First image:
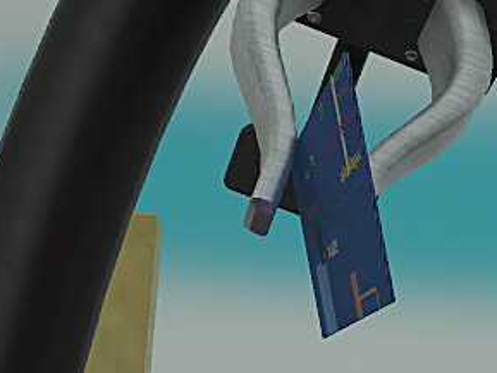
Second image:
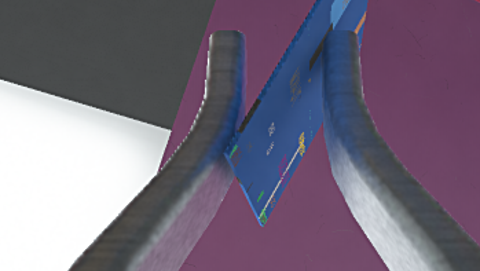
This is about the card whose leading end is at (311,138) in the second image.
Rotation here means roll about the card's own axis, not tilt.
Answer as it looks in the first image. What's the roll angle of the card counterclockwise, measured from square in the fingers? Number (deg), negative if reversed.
+29.9
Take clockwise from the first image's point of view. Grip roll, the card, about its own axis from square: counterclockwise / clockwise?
Counterclockwise
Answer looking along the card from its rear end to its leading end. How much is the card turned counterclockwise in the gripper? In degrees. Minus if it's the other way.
-29.9
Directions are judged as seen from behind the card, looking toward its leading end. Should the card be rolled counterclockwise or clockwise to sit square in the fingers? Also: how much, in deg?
Counterclockwise, 29.9°
